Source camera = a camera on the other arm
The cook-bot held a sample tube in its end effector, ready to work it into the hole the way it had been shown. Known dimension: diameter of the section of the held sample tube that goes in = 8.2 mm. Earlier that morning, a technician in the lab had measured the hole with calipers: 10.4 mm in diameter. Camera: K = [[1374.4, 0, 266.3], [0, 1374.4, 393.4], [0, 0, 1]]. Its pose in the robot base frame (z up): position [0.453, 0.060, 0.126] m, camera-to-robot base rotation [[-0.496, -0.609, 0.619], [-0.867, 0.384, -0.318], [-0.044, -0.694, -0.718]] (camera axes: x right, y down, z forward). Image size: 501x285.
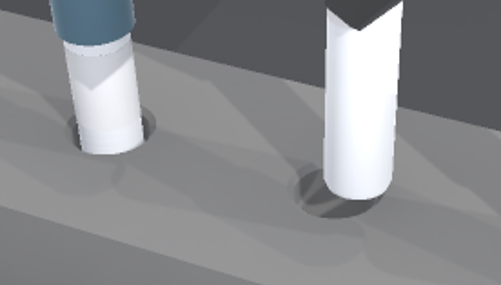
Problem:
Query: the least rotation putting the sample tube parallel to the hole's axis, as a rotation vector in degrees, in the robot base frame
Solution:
[-4, -3, 0]
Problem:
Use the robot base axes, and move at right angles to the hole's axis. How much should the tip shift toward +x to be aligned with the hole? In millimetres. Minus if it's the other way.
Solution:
2.3
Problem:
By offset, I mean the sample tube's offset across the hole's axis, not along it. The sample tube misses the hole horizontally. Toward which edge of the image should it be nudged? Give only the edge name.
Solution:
left
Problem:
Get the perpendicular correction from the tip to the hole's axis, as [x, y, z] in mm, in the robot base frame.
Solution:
[2.3, 1.7, 0.0]
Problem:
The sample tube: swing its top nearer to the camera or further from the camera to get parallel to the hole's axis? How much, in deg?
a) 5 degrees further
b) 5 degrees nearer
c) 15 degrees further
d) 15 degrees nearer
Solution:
b
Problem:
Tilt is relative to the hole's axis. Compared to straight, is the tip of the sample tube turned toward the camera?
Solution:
Yes
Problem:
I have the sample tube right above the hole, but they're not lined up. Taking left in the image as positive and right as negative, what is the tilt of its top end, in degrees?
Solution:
-2°
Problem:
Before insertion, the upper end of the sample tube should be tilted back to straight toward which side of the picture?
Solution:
Left
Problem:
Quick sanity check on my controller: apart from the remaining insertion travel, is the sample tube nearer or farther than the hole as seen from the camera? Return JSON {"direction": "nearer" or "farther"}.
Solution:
{"direction": "nearer"}
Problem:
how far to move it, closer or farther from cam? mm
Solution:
farther, 1.1 mm
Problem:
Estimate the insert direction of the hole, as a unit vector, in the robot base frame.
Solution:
[0.00, 0.00, -1.00]
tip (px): (357, 182)
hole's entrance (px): (335, 187)
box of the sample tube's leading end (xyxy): [326, 166, 388, 199]
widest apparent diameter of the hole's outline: 85 px
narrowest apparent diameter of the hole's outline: 52 px
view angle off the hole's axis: 53 degrees
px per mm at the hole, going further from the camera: 5.1
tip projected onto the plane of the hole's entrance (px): (357, 192)
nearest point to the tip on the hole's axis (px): (335, 177)
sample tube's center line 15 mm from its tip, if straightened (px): (358, 75)
